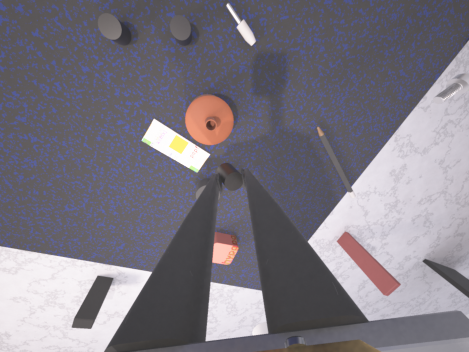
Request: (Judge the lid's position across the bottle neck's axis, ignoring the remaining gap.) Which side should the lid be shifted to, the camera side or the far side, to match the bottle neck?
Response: The camera side, 42 mm.
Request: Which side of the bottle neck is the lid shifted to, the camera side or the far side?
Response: The far side, 42 mm.
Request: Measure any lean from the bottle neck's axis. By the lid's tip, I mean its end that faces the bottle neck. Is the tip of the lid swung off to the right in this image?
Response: No.
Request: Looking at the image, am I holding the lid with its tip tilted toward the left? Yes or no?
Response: Yes
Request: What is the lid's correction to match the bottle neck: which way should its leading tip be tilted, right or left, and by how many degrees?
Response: Right, 11 degrees
